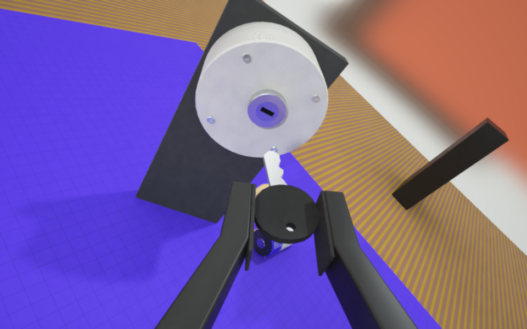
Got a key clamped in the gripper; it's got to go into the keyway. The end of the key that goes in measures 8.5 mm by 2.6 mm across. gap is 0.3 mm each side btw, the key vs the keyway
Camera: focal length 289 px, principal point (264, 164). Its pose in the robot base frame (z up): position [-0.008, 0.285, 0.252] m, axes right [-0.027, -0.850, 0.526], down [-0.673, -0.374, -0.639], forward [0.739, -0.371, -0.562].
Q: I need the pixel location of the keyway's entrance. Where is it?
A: (267, 111)

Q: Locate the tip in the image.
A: (270, 152)

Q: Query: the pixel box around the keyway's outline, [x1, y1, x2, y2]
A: [259, 106, 274, 116]

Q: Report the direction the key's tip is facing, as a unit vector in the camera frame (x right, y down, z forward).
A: [-0.16, -0.72, 0.68]

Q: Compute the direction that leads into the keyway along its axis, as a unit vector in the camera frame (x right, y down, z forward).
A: [-0.03, -0.67, 0.74]

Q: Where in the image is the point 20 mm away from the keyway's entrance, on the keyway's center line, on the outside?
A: (268, 130)

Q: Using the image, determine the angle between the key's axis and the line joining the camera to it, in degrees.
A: 45.5

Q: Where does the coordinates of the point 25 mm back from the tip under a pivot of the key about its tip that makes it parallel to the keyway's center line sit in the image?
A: (273, 189)

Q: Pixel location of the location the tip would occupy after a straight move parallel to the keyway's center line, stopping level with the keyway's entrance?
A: (267, 107)

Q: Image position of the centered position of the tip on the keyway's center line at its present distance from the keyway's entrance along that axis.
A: (270, 157)

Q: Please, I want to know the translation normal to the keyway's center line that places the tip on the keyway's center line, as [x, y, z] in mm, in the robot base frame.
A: [0.0, -1.5, -2.8]

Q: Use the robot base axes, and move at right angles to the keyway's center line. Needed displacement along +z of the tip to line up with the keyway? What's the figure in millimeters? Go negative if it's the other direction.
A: -2.8

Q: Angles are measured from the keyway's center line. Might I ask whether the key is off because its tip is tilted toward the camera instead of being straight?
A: Yes

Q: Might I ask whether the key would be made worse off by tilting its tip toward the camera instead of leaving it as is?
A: Yes

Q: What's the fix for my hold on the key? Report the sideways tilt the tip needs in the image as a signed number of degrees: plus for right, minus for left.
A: 7.4°

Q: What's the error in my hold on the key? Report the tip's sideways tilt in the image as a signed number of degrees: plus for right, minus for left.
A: -7.4°

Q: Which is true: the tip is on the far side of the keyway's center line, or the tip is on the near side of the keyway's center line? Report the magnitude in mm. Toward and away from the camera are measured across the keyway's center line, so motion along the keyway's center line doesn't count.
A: 3.1 mm to the near side

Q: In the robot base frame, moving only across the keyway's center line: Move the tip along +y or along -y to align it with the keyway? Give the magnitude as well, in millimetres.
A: 1.5 mm -y

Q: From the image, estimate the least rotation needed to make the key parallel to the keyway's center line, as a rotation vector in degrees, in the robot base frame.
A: [0, 0, -9]

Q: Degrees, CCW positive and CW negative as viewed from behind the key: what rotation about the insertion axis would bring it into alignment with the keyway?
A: -24.0°

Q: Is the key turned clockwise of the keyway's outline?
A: No.

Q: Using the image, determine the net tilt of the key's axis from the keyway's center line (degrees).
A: 8.9
